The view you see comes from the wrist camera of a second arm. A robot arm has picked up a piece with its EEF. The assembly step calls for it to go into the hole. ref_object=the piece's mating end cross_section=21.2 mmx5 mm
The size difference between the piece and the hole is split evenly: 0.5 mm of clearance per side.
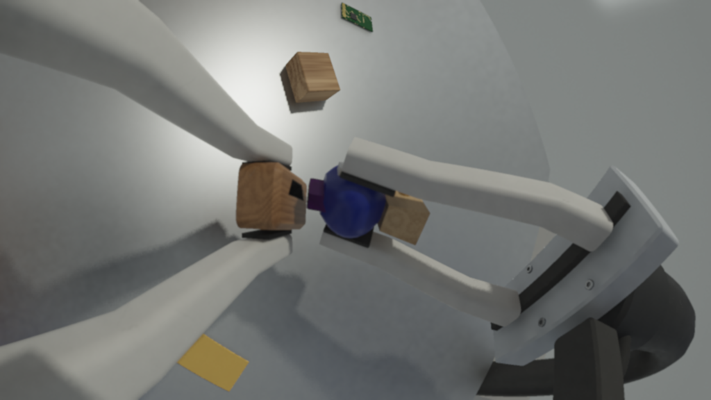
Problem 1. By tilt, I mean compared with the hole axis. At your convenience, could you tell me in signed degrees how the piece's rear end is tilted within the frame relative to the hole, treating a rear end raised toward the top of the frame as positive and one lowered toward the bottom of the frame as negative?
-10°
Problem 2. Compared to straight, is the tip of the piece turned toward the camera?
Yes
